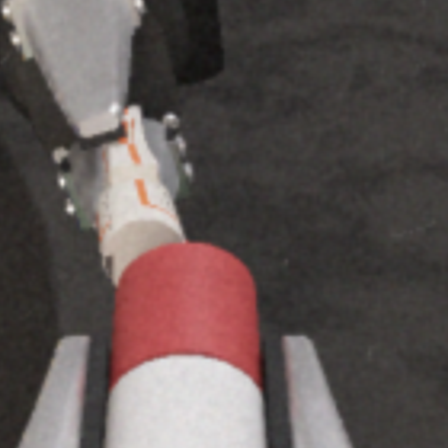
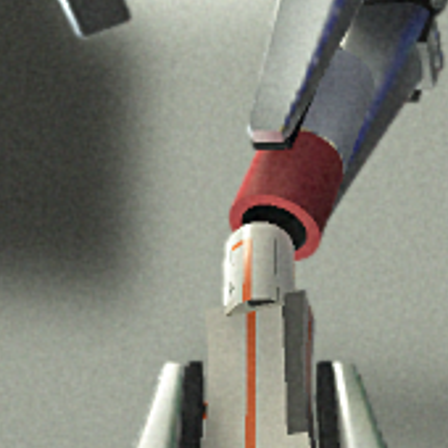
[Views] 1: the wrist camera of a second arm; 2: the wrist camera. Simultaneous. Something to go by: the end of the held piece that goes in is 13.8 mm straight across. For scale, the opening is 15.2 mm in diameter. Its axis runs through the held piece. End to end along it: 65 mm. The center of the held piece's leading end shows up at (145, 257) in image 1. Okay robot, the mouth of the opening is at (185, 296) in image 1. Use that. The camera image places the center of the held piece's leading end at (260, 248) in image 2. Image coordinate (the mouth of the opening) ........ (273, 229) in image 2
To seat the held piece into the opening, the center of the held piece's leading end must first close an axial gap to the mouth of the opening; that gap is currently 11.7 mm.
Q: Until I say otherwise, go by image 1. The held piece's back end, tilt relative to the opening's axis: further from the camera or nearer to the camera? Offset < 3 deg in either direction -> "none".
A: further

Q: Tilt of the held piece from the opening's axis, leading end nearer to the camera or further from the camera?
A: nearer

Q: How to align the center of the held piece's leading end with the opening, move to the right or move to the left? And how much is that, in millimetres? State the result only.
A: right, 6 mm

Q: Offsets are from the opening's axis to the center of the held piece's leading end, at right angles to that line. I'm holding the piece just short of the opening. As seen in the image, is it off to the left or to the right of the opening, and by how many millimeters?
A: To the left, 6 mm

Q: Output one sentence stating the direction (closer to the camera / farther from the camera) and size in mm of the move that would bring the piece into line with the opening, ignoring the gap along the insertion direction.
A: Move it 3 mm closer to the camera.

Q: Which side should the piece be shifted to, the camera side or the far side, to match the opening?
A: The camera side, 3 mm.

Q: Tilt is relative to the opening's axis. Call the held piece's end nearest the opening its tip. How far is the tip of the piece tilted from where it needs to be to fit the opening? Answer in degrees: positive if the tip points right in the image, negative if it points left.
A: +6°

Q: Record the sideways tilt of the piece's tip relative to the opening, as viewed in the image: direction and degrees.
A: Right, 6°
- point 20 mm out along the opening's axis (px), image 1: (185, 213)
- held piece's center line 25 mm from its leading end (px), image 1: (134, 208)
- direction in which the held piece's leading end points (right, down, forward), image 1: [0.12, 0.22, -0.97]
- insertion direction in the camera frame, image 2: [0.30, -0.67, 0.68]
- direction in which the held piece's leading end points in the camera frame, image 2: [0.00, -0.54, 0.84]
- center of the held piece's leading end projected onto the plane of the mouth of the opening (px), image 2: (276, 208)
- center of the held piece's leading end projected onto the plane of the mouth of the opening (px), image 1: (143, 308)
